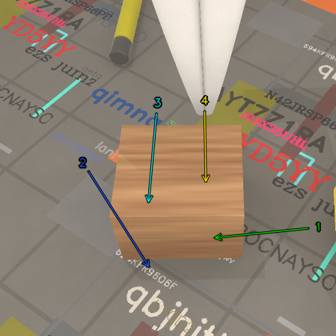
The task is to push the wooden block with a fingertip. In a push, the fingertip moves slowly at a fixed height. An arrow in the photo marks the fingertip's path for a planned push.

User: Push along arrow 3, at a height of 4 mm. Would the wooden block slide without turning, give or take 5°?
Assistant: No
